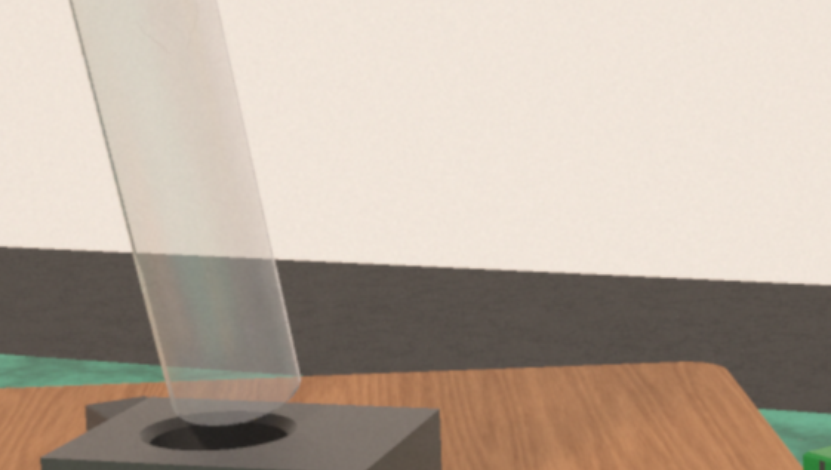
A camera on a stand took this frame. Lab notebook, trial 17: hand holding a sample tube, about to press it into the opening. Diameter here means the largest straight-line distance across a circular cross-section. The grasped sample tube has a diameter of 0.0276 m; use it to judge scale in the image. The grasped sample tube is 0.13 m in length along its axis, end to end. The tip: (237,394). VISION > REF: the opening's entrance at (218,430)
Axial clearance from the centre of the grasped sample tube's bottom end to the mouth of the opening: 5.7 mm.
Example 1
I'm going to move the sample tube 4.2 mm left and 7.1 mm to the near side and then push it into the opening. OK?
Not yet. Tilt the sample tube's top 9.2° right and 15.6° to the far side, pivoting on its tip. Then make that move, and push it straight in.

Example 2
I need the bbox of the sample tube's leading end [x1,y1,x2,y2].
[179, 364, 294, 425]

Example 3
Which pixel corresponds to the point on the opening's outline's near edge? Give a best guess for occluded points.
(219,447)

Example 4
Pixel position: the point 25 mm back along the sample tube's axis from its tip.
(212,290)

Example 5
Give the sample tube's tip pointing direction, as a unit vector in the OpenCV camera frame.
[0.15, 0.88, 0.45]

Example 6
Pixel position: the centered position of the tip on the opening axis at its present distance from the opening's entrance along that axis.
(217,403)

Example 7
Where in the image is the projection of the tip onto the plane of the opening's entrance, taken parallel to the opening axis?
(238,420)
